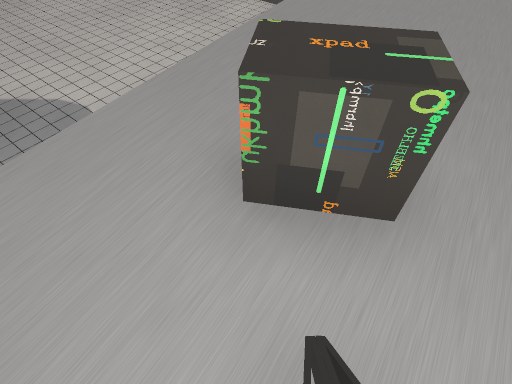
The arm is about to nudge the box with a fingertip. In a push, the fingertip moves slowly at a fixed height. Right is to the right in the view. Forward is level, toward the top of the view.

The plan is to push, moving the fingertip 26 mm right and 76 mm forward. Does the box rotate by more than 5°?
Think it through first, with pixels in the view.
The push goes from [314, 345] to [346, 180].
In the view, it goes mostly up.
The center of mass is at [330, 125]. Projected to the push's height, it's at [321, 164].
The push's line passes right of the center of mass.
Pushing up, right of the center of mass, turns it counterclockwise.
Answer: Yes.
